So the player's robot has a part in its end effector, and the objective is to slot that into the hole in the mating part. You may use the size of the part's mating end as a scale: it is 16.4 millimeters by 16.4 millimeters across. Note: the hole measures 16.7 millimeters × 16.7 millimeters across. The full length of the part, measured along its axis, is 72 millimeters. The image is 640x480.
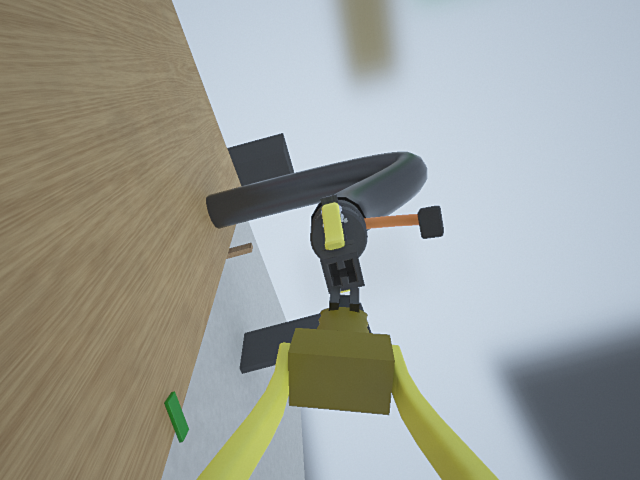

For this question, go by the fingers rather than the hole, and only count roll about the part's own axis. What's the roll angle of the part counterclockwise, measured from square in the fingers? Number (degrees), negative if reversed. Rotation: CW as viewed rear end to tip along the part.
0
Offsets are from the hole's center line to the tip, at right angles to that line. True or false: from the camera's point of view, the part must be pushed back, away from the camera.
False
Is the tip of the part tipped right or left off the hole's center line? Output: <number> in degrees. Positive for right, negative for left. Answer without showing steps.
+5
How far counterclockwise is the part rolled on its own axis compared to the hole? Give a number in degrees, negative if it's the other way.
-15
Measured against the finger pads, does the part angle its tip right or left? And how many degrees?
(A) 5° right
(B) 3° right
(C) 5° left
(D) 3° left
A
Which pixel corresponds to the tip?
x=344, y=298
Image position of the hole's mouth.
x=342, y=273
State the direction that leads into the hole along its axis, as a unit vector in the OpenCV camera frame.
[0.03, -0.27, 0.96]
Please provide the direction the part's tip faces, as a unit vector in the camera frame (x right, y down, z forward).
[0.10, -0.29, 0.95]
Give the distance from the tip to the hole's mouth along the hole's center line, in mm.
29.3
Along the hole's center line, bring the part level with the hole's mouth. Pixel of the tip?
x=342, y=279
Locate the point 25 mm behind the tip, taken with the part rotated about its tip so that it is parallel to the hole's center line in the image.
x=347, y=320
